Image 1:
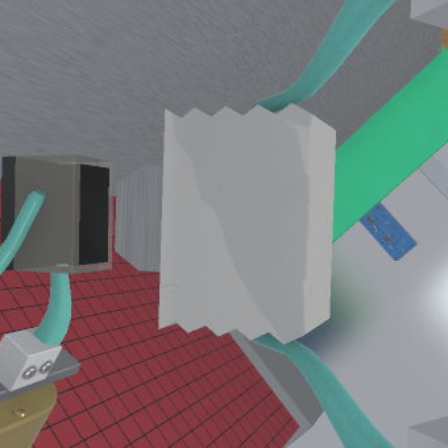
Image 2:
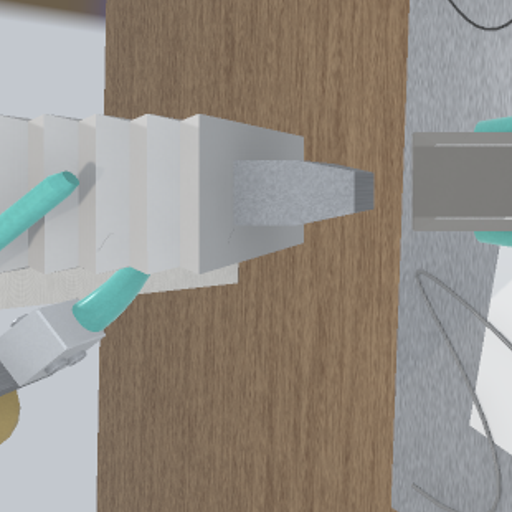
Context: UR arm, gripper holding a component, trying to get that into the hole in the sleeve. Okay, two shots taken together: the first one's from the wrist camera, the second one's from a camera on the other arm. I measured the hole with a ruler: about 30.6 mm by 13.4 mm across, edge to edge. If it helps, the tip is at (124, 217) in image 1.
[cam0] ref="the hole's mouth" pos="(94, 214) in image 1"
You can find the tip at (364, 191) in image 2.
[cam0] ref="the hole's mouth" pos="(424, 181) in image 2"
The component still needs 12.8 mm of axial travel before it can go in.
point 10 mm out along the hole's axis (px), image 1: (121, 215)
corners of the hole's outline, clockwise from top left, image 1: (80, 163), (109, 168), (107, 262), (78, 265)
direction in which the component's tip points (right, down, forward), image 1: [-0.94, -0.04, 0.34]
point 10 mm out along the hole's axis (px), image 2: (378, 181)
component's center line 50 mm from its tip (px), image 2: (130, 191)
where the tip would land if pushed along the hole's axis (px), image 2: (424, 191)
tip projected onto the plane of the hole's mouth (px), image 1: (89, 216)

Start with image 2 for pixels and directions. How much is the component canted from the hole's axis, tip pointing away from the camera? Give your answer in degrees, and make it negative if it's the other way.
1

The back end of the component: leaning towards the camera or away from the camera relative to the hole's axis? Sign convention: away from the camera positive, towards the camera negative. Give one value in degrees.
-1

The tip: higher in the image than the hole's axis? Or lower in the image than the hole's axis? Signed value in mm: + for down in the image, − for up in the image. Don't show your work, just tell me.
2.1

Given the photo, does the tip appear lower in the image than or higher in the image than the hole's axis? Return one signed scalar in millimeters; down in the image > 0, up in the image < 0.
2.1

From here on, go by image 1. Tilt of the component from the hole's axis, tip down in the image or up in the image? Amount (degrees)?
up, 1°

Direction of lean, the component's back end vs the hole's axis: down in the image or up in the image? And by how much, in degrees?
down, 1°
